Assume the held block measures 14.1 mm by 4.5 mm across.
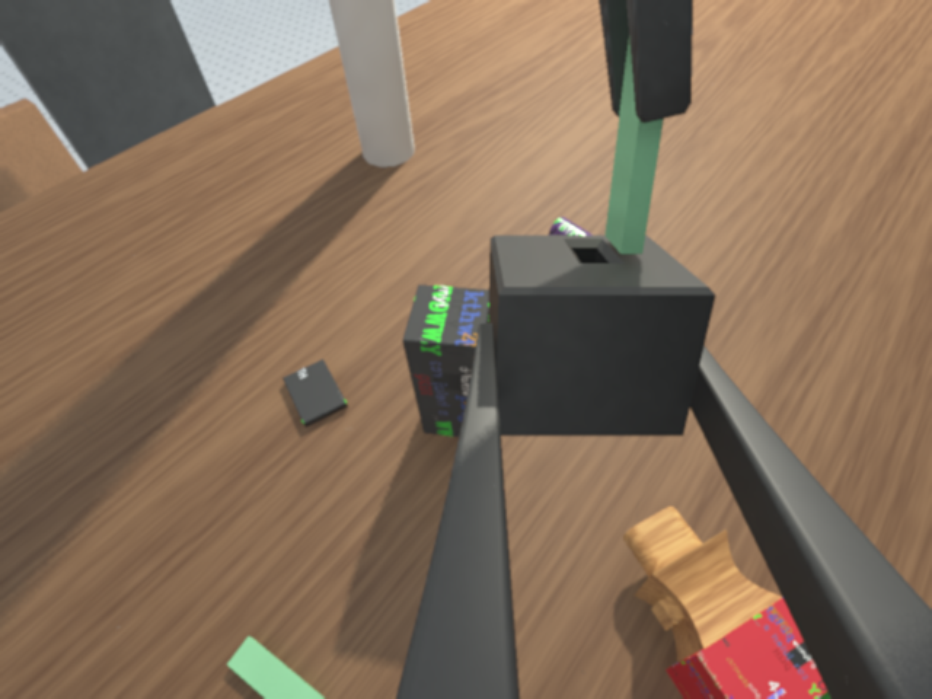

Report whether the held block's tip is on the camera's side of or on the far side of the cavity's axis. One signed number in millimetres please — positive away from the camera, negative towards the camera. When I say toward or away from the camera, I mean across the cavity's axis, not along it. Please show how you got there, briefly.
Tip at (622, 245), cavity at (591, 250)
Gap along the axis ≈ 1.0 mm
Pushed straight in, it lands at (621, 249)
Its miss has a component of 2.5 px away from the camera
Scale that way ≈ 1.28 px/mm
Offset = 2.5 / 1.28 = 2.0 mm
So: 2.0
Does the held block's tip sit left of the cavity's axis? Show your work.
Tip at (622, 245), cavity at (591, 250)
Gap along the axis ≈ 1.0 mm
Pushed straight in, it lands at (621, 249)
Its miss has a component of 30.0 px right
Scale that way ≈ 4.77 px/mm
Offset = 30.0 / 4.77 = 6.3 mm
So: No
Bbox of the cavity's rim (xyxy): [571, 240, 614, 261]
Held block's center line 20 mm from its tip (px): (636, 146)
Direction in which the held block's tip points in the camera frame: [0.00, 0.89, 0.45]
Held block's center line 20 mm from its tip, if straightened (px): (636, 146)
